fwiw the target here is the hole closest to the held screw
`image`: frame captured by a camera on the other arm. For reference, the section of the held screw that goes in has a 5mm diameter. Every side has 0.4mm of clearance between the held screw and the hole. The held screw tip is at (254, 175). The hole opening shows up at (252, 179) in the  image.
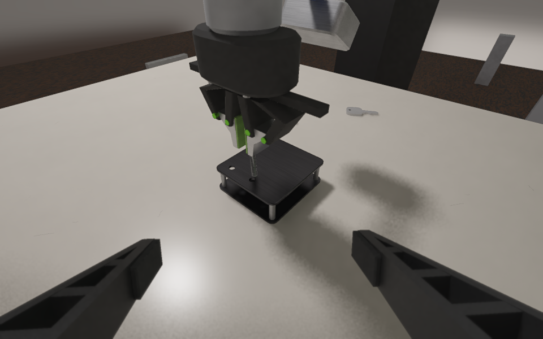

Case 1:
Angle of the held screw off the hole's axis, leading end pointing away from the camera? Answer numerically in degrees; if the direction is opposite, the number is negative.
-3
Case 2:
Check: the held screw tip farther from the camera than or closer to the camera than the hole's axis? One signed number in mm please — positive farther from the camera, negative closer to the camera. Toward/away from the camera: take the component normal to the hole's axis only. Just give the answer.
+3.5
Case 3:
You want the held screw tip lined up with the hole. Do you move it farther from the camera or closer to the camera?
closer
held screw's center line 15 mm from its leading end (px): (253, 161)
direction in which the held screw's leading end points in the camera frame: [0.04, 0.80, 0.60]
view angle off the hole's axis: 48 degrees
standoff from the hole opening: 2.0 mm
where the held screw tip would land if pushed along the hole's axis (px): (254, 177)
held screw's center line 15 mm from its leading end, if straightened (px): (253, 162)
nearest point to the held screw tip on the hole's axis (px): (252, 178)
